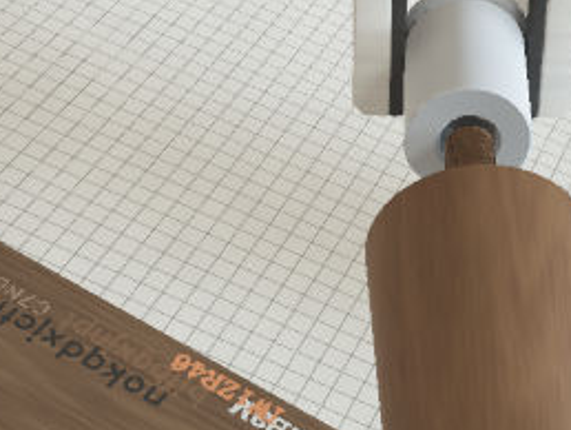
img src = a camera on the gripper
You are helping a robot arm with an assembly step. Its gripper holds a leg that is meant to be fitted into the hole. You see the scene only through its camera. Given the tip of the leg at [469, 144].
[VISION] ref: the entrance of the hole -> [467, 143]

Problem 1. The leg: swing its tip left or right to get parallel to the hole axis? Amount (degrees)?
right, 1 deg

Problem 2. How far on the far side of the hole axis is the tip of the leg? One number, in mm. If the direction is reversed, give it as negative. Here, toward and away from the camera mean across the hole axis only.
0.0

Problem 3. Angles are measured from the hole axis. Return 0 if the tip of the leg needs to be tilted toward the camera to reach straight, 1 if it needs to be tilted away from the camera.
1

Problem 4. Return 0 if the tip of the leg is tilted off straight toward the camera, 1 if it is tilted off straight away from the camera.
0

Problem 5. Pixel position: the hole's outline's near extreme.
[466, 119]

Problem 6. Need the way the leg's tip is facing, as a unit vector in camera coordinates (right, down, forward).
[0.02, -0.81, 0.58]

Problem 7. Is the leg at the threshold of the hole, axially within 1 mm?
yes

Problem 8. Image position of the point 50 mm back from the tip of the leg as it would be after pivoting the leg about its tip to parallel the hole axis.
[479, 378]

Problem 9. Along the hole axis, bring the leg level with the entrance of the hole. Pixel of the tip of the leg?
[469, 143]
